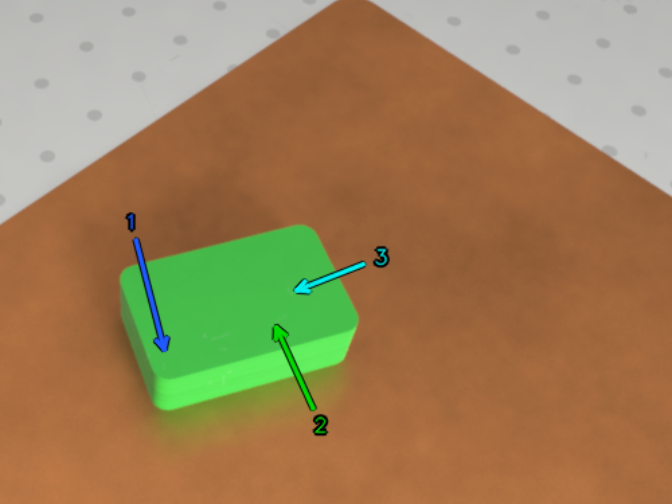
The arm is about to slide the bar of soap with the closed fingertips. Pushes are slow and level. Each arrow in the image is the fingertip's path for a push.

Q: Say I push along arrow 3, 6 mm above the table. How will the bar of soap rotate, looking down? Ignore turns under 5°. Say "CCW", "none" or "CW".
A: none
